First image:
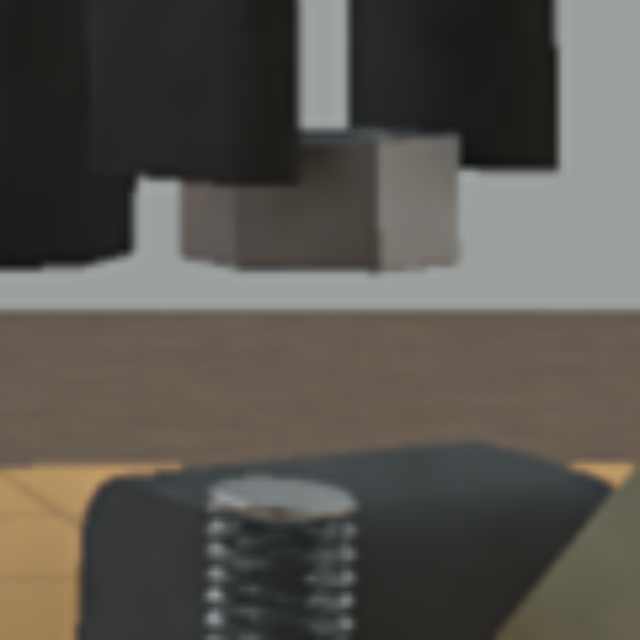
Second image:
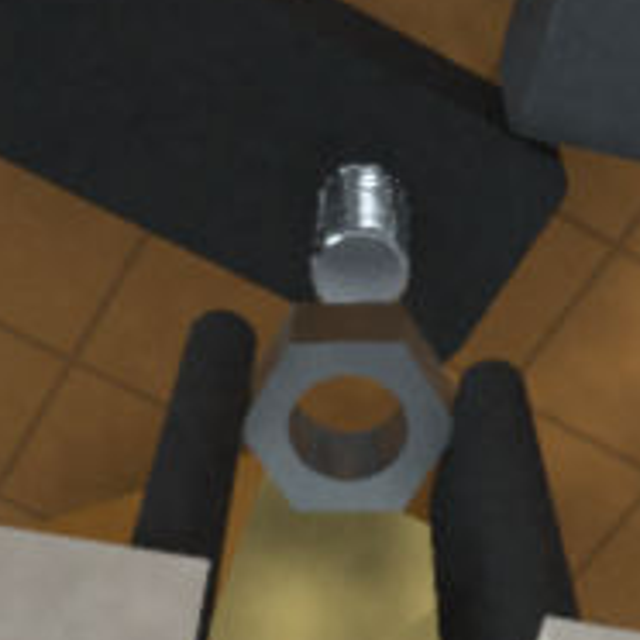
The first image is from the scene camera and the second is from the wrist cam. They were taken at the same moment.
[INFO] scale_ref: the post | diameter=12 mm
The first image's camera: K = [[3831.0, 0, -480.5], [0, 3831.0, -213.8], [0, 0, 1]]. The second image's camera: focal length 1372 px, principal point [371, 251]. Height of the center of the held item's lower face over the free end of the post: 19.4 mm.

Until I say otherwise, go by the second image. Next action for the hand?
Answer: Tilt the held item's tail end 5° away from the camera, pivoting on its leading end. Move the held item 2.9 mm toward the camera. Then push it straight on.
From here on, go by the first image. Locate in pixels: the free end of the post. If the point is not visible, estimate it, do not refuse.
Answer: [282, 493]
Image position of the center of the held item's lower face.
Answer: [318, 262]
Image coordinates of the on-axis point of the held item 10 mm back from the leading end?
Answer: [316, 137]
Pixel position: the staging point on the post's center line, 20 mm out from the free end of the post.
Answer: [293, 248]
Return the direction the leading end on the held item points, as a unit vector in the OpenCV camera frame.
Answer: [0.00, 1.00, -0.04]
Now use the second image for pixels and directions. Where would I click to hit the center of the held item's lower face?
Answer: [349, 382]
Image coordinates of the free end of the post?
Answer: [359, 275]
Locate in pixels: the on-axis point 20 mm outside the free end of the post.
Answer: [354, 362]
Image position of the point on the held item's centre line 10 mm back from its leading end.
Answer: [348, 428]
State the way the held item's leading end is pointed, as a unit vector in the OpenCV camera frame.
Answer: [-0.01, -0.37, 0.93]
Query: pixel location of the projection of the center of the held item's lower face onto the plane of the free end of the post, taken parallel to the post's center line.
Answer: [354, 296]
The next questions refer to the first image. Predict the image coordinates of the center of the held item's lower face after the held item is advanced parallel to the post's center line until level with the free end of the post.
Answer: [307, 500]
